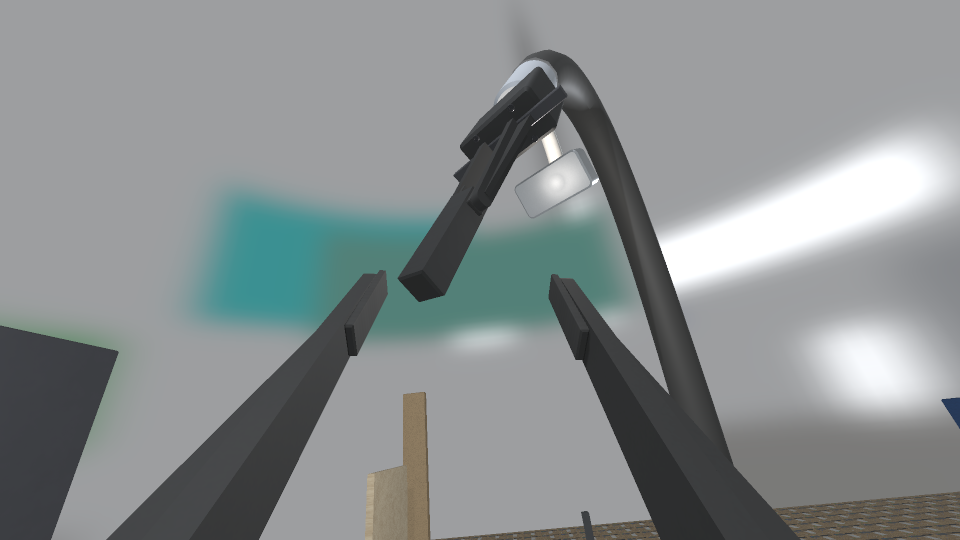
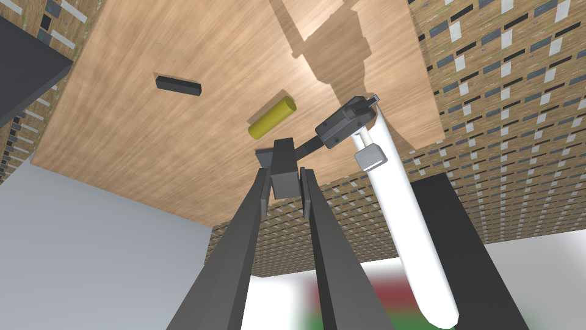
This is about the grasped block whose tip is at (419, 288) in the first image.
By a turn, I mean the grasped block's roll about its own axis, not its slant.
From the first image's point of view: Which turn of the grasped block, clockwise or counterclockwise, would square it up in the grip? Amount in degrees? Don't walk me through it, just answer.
Counterclockwise, 10 degrees
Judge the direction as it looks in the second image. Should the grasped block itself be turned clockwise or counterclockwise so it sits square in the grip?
Clockwise
